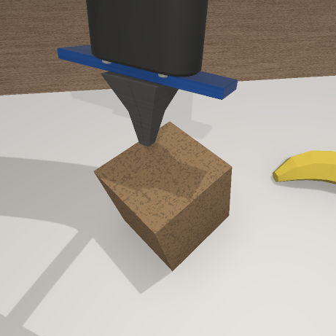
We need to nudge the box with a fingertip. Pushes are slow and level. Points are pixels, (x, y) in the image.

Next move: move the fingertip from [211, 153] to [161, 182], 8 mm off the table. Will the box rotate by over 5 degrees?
Yes
